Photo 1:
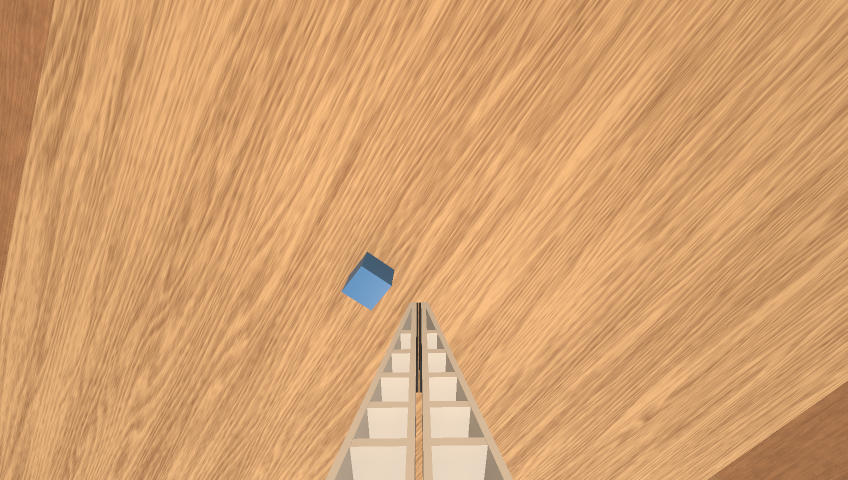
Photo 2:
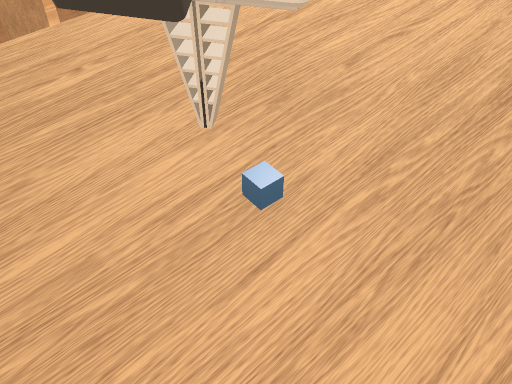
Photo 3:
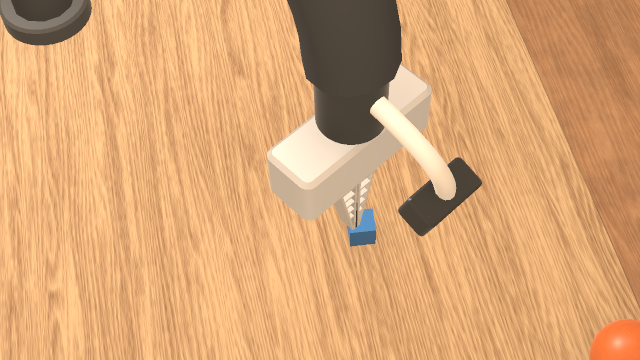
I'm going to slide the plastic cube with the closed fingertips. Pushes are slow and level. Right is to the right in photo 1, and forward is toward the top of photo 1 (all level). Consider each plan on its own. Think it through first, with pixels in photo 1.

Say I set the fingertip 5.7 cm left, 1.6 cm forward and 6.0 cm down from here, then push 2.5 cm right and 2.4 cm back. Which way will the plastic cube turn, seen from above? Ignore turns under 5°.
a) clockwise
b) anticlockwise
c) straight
Center of mass: (369, 280)
Path: (322, 233) to (367, 270)
Looking along the push, its line passes 0.8 cm left of the center of mass.
Pushing on the left turns it clockwise.
Answer: a

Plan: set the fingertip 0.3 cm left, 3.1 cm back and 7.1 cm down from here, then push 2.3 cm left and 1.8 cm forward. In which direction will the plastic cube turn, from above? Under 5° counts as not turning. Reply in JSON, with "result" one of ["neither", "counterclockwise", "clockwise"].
Center of mass: (369, 280)
Path: (414, 293) to (379, 269)
Looking along the push, its line passes 0.8 cm right of the center of mass.
Pushing on the right turns it counterclockwise.
Answer: {"result": "counterclockwise"}

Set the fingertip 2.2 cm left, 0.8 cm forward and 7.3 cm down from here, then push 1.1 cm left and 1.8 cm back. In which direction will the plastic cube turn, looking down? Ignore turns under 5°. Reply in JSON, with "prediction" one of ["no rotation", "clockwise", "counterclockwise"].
Center of mass: (369, 280)
Path: (384, 238) to (368, 263)
Looking along the push, its line passes 0.5 cm right of the center of mass.
Pushing on the right turns it counterclockwise.
Answer: {"prediction": "counterclockwise"}

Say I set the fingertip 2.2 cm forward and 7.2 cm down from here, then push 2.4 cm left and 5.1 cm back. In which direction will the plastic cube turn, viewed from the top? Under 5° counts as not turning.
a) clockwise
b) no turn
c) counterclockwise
Center of mass: (369, 280)
Path: (418, 217) to (383, 290)
Looking along the push, its line passes 1.2 cm left of the center of mass.
Pushing on the left turns it clockwise.
Answer: a

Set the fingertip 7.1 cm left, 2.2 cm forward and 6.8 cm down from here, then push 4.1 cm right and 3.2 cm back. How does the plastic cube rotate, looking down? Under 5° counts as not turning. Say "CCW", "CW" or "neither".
Center of mass: (369, 280)
Path: (300, 220) to (372, 267)
Looking along the push, its line passes 0.8 cm left of the center of mass.
Pushing on the left turns it clockwise.
Answer: CW

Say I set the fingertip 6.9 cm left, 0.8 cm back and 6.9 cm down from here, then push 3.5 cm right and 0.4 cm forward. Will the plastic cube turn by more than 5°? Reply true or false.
Center of mass: (369, 280)
Path: (311, 264) to (366, 259)
Looking along the push, its line passes 1.4 cm left of the center of mass.
Pushing on the left turns it clockwise.
Answer: true
